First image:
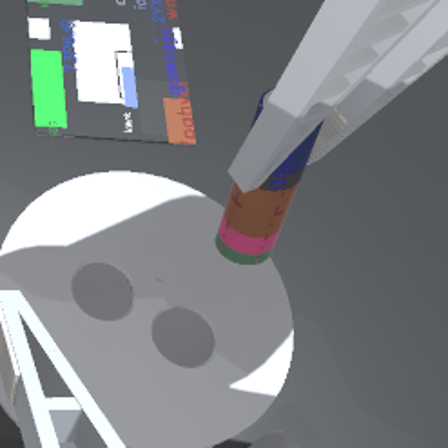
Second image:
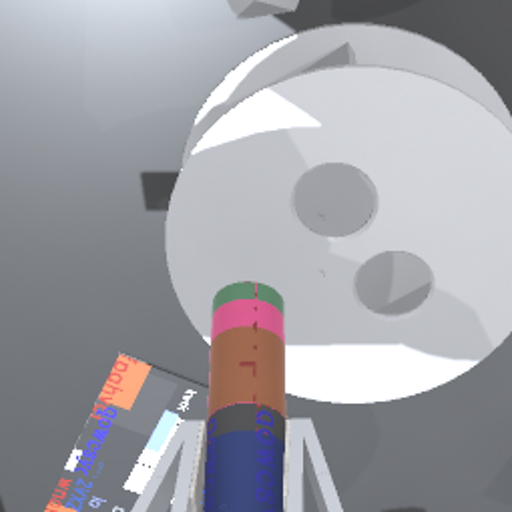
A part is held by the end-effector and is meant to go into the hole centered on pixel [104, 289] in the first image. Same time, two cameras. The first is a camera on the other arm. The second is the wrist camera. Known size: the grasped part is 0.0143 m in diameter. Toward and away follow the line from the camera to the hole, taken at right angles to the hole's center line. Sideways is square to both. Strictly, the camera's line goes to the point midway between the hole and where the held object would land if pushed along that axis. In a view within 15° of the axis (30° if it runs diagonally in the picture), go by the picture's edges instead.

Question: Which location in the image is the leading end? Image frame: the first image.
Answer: [243, 245]
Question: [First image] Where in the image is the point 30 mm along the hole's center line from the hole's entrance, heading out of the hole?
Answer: [141, 244]
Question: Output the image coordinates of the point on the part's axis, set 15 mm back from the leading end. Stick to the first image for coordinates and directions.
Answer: [256, 207]
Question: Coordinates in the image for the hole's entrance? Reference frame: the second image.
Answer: [393, 286]
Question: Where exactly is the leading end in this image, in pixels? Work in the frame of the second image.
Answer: [248, 303]
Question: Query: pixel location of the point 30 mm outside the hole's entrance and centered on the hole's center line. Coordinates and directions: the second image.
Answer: [403, 367]
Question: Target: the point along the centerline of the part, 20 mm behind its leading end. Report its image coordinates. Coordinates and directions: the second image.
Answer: [247, 385]
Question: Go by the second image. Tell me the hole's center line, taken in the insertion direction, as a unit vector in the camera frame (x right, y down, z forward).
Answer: [-0.03, -0.60, 0.80]
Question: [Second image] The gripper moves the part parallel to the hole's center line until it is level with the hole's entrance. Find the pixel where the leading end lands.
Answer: [254, 253]
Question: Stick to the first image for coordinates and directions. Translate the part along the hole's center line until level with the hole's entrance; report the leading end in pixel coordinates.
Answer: [211, 275]
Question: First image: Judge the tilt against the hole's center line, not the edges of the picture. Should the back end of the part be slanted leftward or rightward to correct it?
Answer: It should be slanted rightward.
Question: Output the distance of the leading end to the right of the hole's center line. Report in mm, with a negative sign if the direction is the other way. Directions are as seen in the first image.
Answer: 18.6
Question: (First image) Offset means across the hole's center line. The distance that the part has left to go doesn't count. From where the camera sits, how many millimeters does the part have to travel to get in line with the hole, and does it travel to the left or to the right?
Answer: 18.6 mm, to the left
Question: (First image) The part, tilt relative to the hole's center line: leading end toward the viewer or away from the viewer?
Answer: Toward
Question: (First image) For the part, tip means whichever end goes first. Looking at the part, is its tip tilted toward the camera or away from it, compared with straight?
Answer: toward
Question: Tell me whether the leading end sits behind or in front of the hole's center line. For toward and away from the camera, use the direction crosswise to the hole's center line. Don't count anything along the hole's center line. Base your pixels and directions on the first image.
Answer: Behind
